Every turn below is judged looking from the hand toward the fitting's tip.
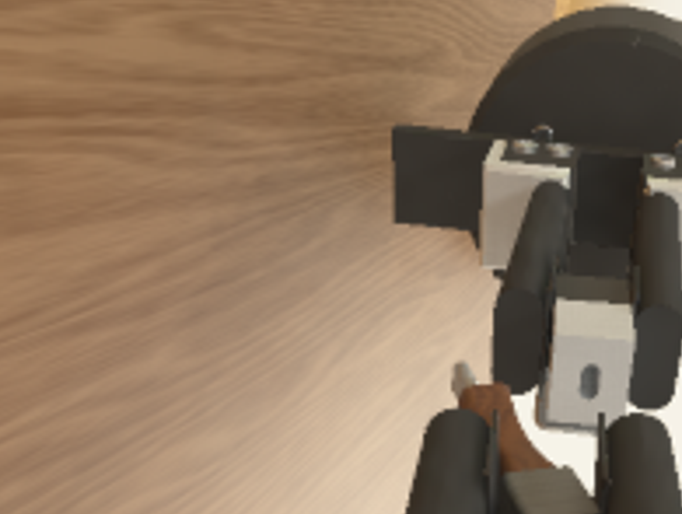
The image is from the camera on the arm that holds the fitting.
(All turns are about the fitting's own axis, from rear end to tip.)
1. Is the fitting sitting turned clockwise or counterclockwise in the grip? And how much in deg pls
4.3° clockwise
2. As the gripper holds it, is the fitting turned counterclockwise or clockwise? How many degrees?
4.3° clockwise
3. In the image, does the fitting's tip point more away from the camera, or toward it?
away
